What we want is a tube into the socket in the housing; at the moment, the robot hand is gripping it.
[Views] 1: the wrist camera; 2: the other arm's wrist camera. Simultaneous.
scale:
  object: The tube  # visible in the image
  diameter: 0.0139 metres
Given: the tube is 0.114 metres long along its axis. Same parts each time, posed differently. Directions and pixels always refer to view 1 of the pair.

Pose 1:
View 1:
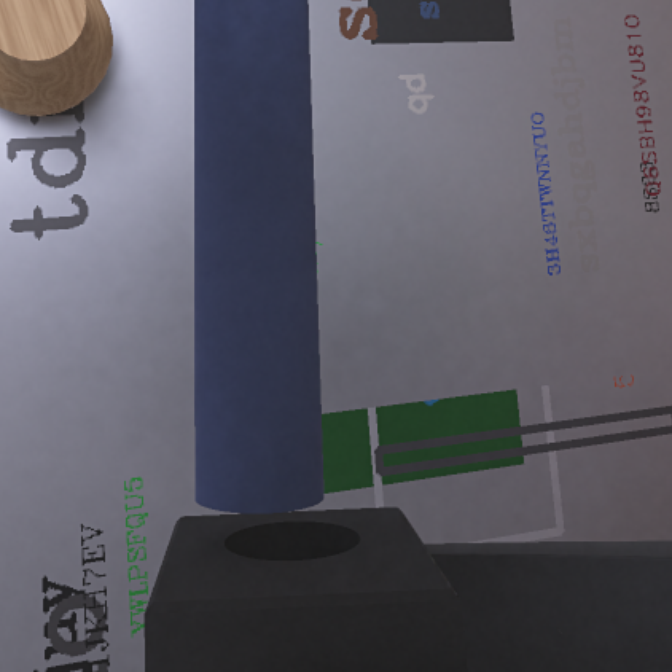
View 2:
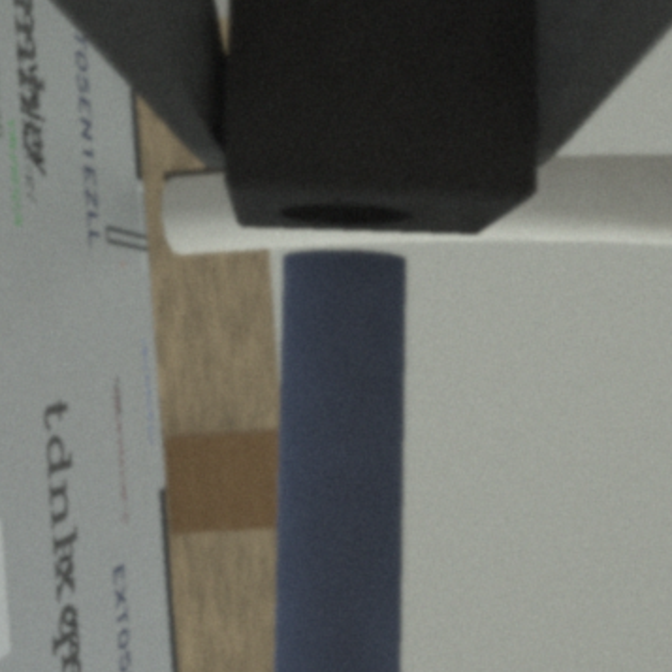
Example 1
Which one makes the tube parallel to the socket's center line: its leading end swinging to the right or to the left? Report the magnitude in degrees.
Right, 2 deg
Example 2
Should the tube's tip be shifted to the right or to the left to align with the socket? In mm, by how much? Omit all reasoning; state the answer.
Right, 3.3 mm
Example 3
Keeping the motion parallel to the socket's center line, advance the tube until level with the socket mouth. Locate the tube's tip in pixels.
(261, 541)

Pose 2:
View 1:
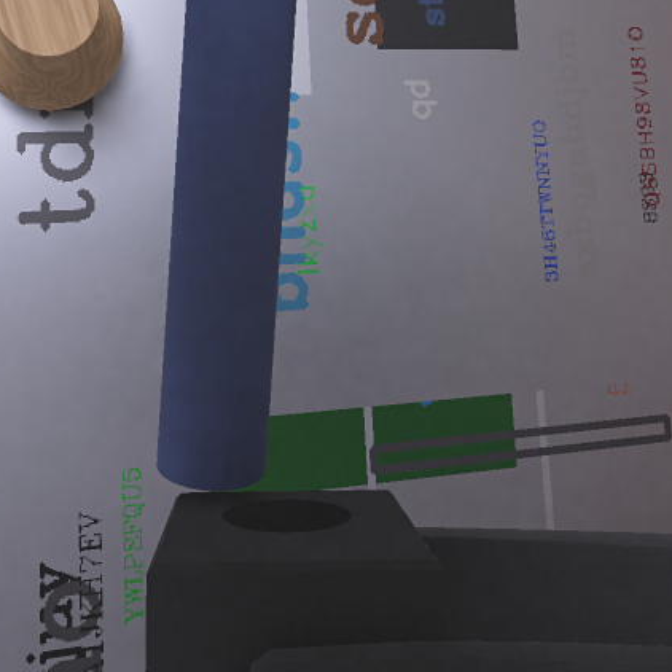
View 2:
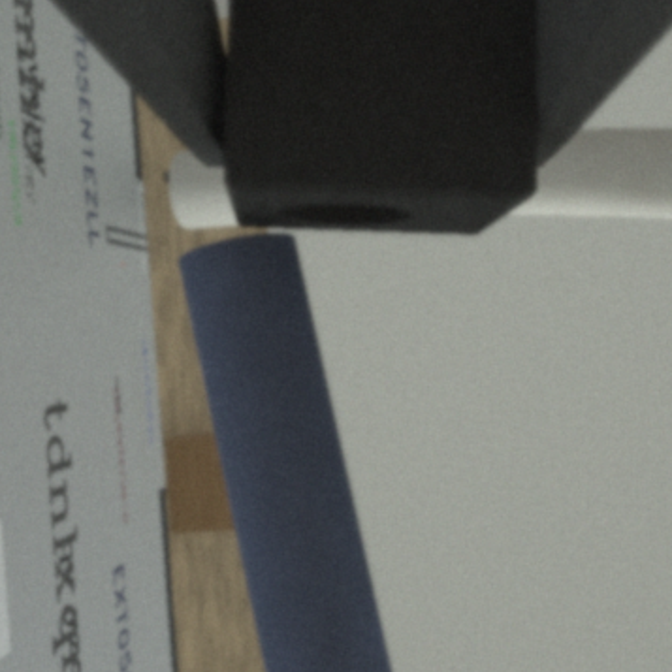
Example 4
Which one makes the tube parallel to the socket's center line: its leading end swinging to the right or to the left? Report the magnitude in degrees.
Right, 4 deg
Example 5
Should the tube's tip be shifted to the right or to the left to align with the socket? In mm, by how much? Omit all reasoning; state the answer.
Right, 8.9 mm
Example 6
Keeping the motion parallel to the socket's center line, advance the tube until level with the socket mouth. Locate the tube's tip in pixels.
(211, 491)

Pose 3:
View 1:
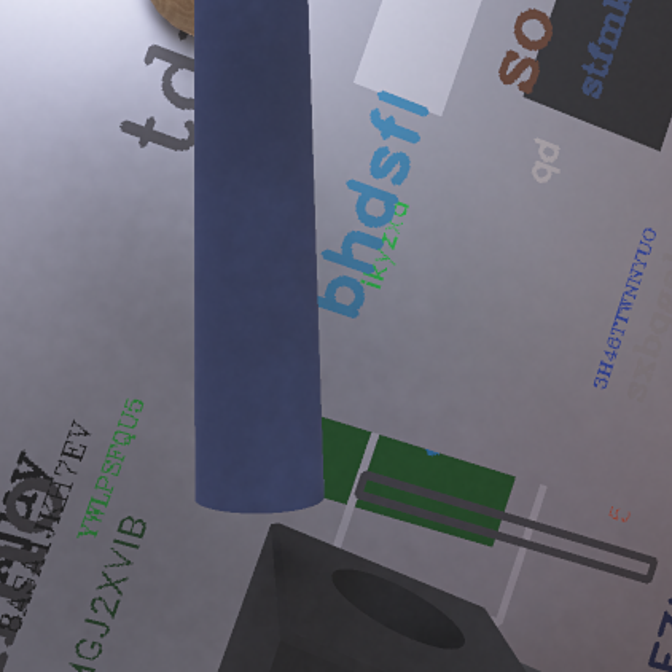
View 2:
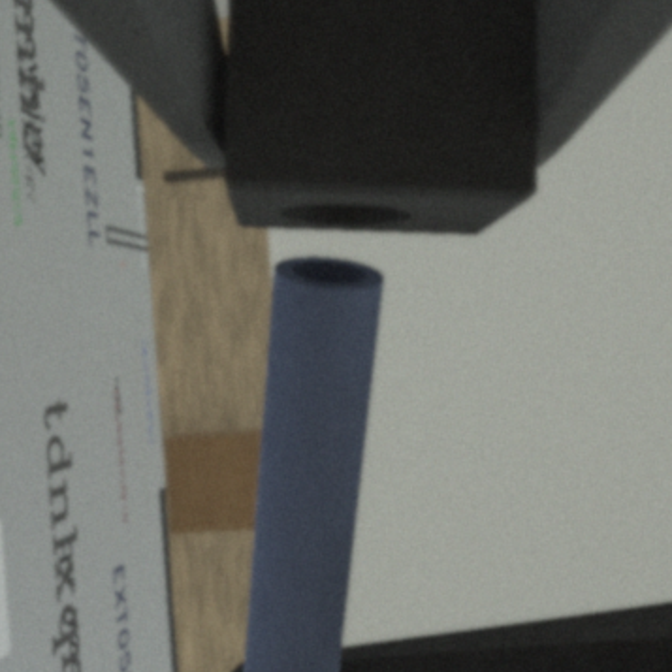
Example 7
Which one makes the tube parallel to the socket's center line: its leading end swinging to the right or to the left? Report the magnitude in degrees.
Left, 22 deg
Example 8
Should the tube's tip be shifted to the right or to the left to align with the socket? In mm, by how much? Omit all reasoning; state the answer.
Right, 17.0 mm
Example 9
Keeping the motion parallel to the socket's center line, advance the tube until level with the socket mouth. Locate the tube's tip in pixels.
(243, 540)

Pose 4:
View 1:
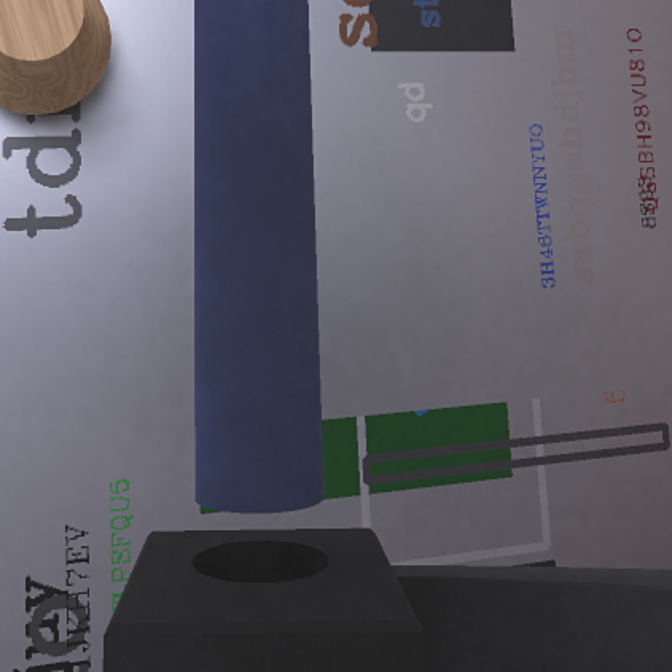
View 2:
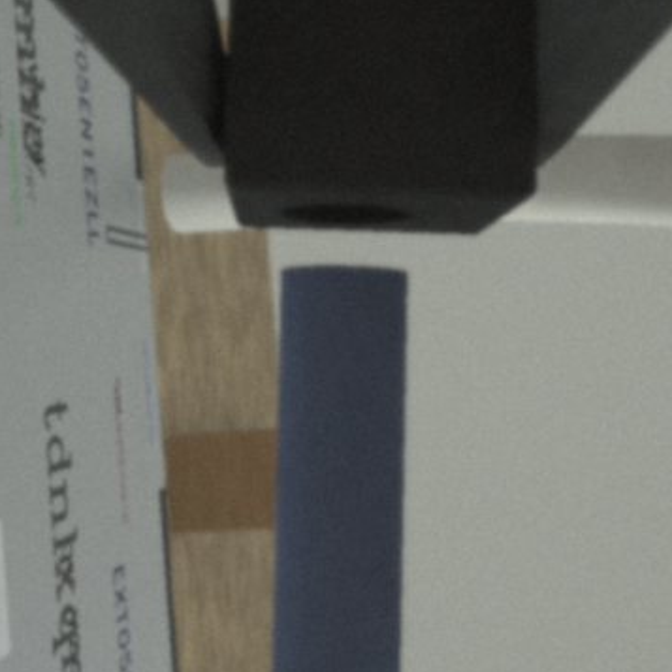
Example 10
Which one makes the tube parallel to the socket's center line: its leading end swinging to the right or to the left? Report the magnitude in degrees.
0 deg
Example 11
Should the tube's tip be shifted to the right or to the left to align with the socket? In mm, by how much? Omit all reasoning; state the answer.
0.0 mm
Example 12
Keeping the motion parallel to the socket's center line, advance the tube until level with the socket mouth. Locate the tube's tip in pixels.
(260, 560)

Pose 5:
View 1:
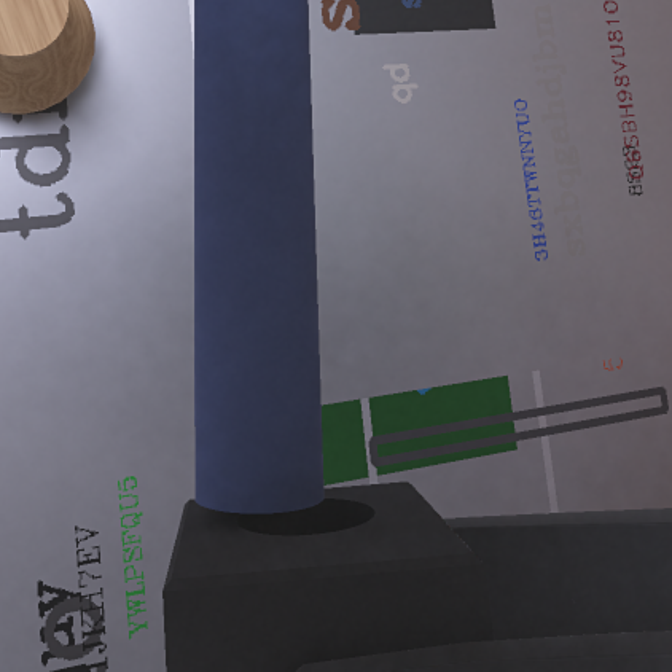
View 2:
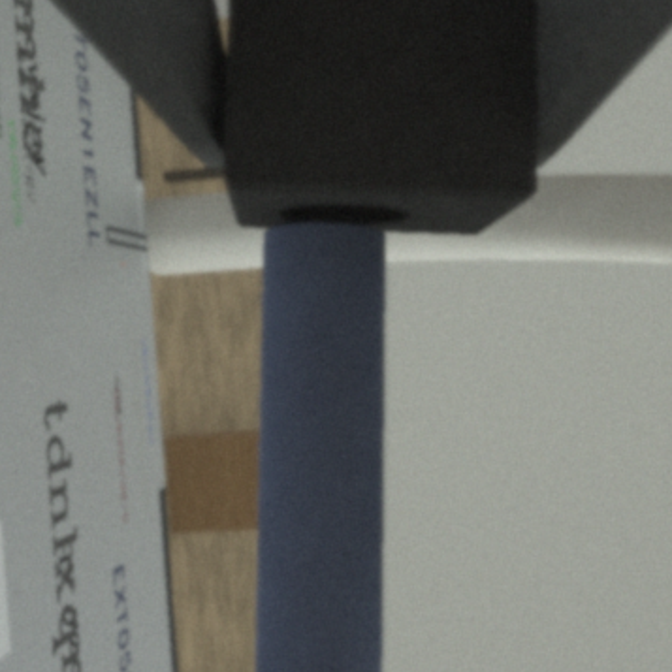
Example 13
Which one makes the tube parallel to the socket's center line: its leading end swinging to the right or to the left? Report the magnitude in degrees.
Right, 3 deg
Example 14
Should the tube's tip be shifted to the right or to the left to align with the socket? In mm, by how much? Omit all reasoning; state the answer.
Right, 4.7 mm
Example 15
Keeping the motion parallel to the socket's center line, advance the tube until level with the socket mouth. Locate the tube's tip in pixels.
(260, 514)
